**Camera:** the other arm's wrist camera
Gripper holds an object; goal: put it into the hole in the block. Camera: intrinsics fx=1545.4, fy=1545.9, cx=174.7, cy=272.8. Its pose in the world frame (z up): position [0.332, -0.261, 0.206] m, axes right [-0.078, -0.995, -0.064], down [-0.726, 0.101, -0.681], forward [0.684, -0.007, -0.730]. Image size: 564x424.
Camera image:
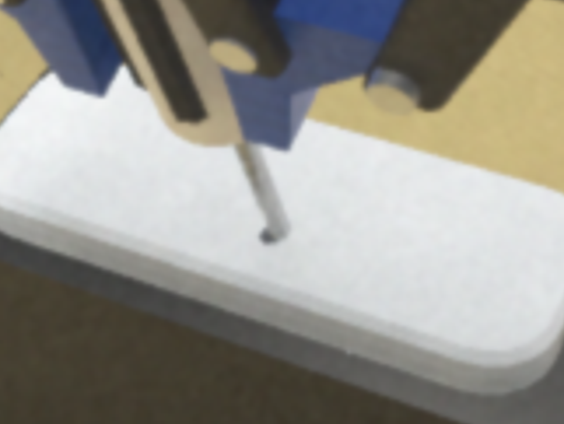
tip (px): (280, 231)
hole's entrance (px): (270, 235)
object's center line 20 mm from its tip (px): (254, 165)
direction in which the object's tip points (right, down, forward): [0.23, 0.39, 0.89]
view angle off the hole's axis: 44°
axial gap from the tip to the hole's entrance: 1.5 mm
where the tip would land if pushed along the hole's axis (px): (280, 239)
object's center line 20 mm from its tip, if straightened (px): (278, 120)
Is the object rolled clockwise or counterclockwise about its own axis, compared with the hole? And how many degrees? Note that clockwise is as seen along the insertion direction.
Hard to tell from this view: probably between 33° clockwise and 15° counterclockwise. I'd look again from closer, or from another side.
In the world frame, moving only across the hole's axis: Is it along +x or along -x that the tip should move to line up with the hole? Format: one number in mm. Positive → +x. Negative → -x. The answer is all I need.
0.8
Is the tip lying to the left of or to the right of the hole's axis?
right
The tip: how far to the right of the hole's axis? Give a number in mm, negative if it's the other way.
1.3
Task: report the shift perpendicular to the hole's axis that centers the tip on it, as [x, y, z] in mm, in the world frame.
[0.8, 1.2, 0.0]
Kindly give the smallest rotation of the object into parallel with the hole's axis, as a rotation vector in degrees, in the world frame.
[11, 18, 0]
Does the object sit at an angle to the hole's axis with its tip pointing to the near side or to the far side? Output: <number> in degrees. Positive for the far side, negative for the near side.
20
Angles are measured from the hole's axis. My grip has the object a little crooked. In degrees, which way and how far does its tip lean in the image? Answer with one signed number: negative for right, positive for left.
-9°
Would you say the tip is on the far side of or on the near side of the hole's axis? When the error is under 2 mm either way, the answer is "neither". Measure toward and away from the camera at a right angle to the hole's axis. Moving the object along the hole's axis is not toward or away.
neither
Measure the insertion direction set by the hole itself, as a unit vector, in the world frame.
[0.00, 0.00, -1.00]
